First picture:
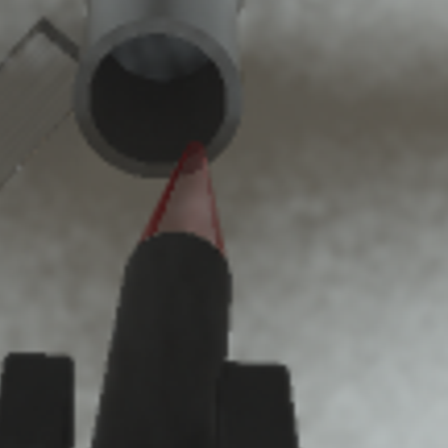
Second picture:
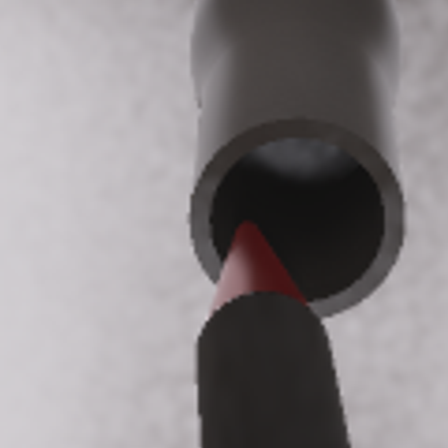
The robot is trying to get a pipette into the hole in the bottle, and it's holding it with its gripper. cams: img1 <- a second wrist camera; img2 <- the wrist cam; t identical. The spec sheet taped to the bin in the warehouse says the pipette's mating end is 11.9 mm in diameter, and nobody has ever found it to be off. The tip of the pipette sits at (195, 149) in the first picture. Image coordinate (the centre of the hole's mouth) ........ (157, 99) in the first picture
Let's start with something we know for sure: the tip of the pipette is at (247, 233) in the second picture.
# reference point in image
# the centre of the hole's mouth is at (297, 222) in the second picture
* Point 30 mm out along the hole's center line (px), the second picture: (298, 343)
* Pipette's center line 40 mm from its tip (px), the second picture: (267, 386)
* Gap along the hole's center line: 10 mm
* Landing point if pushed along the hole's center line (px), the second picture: (248, 197)
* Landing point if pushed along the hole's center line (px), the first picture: (195, 120)
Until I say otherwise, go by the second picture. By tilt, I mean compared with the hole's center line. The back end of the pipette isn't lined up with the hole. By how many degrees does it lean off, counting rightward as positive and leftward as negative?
+3°
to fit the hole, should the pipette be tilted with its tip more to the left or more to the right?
right
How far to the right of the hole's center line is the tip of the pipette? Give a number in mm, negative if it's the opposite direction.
-5
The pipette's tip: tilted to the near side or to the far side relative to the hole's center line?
Far side
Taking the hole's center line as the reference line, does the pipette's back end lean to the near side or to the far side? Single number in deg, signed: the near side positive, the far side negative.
+3
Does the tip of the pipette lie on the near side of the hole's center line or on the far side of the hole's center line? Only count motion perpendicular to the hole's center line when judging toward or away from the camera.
Near side
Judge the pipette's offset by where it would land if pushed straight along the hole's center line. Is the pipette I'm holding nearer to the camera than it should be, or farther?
It's nearer than it should be.
